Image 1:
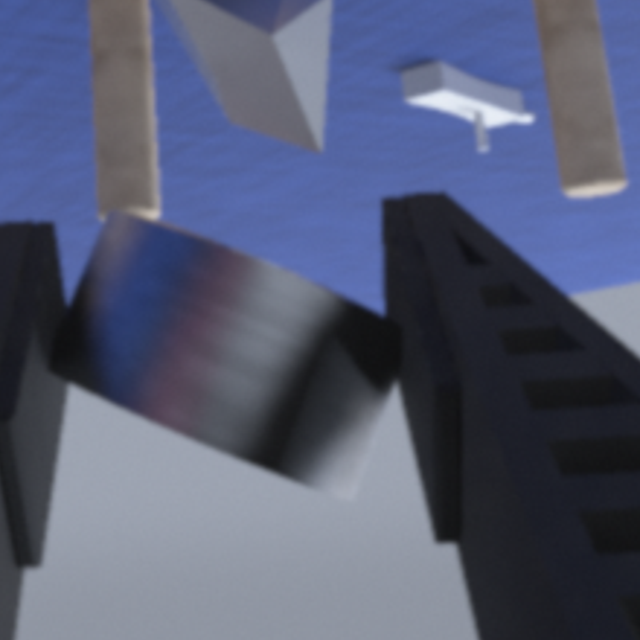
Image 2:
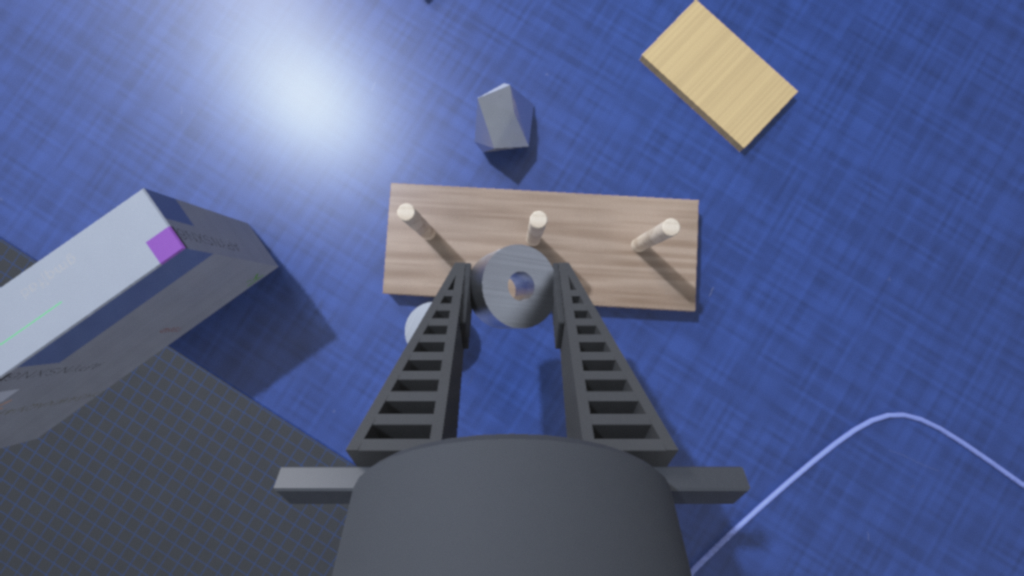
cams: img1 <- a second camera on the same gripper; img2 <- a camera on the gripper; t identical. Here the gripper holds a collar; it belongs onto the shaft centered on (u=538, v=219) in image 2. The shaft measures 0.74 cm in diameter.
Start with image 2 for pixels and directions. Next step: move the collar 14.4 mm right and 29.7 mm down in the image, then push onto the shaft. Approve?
Not yet. That move goes the wrong way. Tilt the collar's rear end 26.1° left and 2.5° down in the image, pivoting on its leading end. Shift the collar 14.4 mm right and 29.7 mm up in the image. Then push it straight on.
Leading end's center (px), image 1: (257, 273)
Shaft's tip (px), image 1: (129, 218)
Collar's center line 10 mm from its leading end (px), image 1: (216, 377)
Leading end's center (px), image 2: (503, 290)
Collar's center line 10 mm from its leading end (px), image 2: (515, 287)
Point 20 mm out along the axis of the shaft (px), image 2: (542, 207)
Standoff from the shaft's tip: 11.6 mm
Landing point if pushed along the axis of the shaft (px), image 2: (503, 291)
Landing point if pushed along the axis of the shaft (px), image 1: (248, 150)
